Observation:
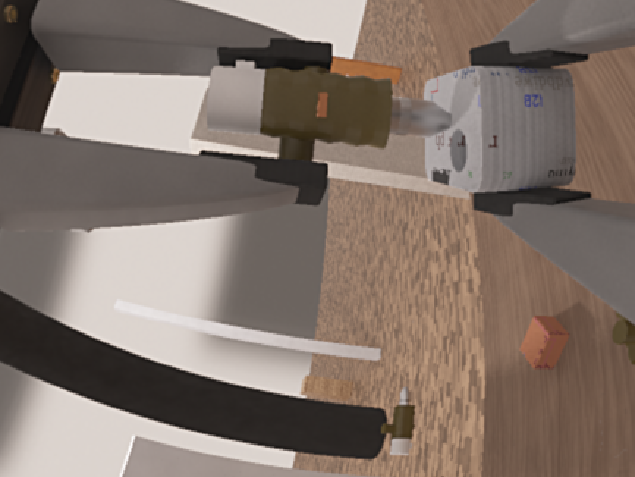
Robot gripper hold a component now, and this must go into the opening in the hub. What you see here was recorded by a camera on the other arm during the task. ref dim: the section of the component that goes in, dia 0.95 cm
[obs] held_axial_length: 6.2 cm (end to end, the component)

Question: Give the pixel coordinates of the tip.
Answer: (449, 121)
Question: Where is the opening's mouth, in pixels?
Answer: (458, 150)
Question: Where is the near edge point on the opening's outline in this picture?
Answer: (467, 151)
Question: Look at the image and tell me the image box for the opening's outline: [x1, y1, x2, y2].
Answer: [450, 128, 467, 172]
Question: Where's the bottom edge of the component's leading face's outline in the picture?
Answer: (448, 129)
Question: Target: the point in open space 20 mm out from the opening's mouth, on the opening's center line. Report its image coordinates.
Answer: (384, 152)
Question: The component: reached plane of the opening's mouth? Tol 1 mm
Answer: yes
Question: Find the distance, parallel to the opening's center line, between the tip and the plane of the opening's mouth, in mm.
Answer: 0 mm
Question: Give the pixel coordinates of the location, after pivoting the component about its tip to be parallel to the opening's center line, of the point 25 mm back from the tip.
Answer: (358, 123)
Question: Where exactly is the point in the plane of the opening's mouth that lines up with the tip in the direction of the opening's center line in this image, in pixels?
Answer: (450, 121)
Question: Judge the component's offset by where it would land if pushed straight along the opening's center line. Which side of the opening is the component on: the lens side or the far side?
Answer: the far side
